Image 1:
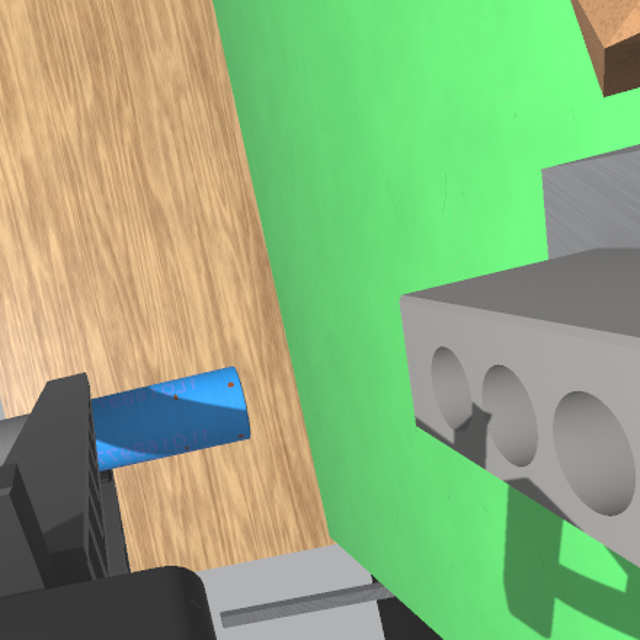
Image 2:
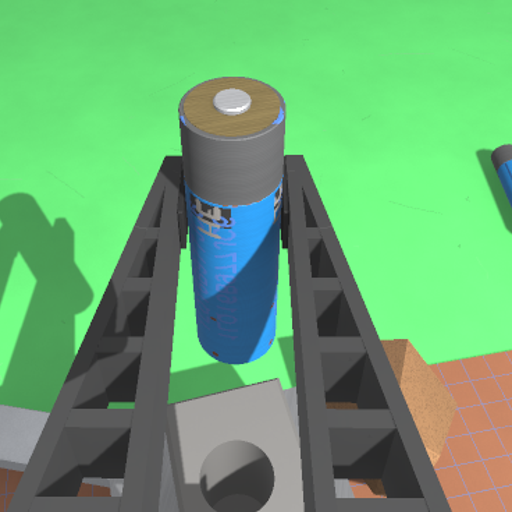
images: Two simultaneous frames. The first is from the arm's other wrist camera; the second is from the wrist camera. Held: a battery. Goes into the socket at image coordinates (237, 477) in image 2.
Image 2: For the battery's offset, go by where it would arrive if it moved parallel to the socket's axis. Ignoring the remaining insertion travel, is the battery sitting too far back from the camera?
Yes.
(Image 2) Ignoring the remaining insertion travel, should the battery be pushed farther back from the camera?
No.
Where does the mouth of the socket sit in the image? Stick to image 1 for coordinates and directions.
(450, 389)
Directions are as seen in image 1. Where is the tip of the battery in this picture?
(242, 402)
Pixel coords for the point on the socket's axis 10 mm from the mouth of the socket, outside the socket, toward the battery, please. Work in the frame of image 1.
(403, 400)
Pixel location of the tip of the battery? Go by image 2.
(236, 330)
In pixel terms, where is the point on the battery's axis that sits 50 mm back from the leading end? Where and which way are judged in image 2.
(233, 170)
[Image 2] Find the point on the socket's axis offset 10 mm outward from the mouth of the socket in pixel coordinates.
(236, 459)
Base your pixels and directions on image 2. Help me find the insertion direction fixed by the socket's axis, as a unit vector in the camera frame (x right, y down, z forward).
[0.01, 0.77, 0.64]
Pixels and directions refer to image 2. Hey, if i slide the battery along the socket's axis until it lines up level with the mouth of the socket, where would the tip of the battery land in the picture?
(238, 421)
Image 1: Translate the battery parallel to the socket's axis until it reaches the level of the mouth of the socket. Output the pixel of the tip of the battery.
(421, 361)
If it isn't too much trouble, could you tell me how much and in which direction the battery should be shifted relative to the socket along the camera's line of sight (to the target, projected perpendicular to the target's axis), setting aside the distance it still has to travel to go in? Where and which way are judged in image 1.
13 mm toward the camera
